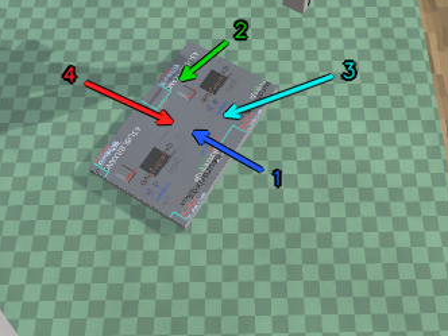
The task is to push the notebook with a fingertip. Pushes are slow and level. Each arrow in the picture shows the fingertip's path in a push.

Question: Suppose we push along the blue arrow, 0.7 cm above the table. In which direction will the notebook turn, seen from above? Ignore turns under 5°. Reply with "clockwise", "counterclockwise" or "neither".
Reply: neither
